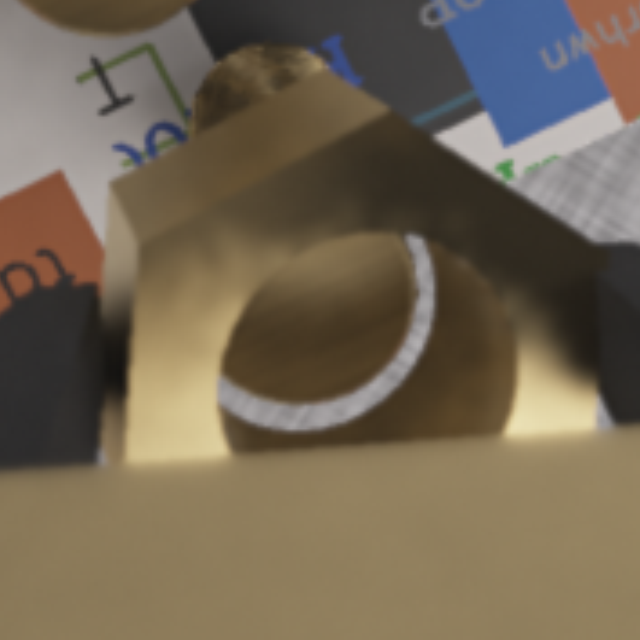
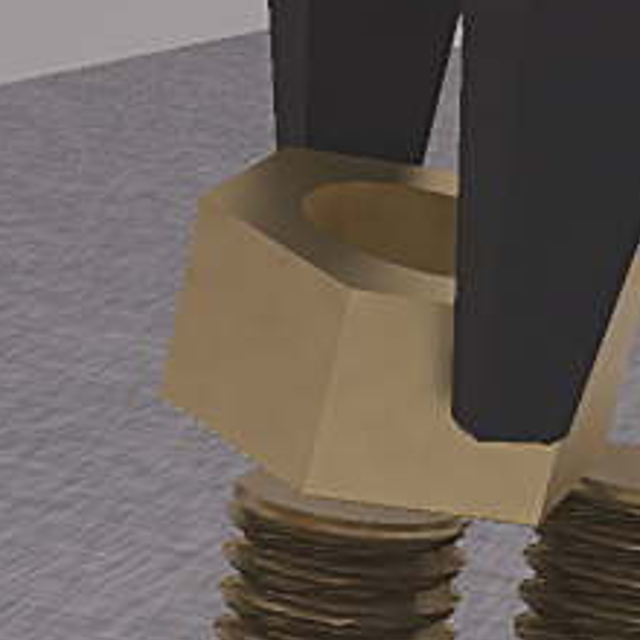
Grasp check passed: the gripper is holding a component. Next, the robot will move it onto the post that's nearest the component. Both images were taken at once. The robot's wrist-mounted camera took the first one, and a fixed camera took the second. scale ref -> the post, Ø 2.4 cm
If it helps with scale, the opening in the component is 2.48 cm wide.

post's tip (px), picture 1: (299, 298)
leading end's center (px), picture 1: (306, 302)
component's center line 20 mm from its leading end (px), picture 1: (368, 383)
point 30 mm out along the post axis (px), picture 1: (323, 440)
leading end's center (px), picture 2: (383, 427)
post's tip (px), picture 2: (352, 493)
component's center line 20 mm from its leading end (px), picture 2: (430, 234)
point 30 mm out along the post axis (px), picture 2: (393, 186)
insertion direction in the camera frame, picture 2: [-0.13, 0.98, 0.17]
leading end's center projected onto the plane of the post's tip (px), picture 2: (374, 495)
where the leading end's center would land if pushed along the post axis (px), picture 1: (302, 277)

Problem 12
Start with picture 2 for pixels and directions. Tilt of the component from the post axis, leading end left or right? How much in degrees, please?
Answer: left, 6 degrees

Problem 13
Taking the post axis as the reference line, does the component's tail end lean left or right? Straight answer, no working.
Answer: right

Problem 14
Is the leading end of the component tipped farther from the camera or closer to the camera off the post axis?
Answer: farther
